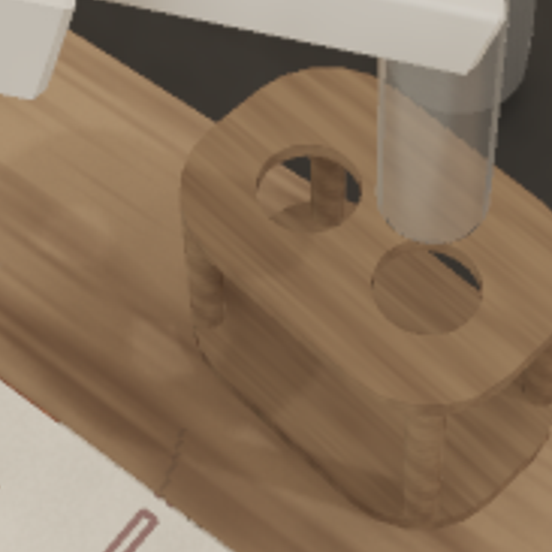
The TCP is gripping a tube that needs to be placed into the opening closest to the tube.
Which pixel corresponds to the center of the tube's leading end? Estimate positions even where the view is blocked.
[432, 200]
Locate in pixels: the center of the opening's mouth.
[426, 286]
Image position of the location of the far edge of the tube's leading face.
[435, 158]
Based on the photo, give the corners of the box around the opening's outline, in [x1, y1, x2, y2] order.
[371, 239, 482, 335]
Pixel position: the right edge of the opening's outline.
[482, 291]
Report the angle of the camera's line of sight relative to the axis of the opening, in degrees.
30.6 degrees
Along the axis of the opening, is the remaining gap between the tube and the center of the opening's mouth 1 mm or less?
no
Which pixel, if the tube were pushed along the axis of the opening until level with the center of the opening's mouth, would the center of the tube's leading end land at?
[426, 285]
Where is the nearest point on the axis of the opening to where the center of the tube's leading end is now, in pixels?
[432, 202]
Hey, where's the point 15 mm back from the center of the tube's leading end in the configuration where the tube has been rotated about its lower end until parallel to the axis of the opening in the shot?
[437, 127]
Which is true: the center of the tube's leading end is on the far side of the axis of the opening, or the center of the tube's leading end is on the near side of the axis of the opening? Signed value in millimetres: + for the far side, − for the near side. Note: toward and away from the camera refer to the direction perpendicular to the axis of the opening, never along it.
0.2
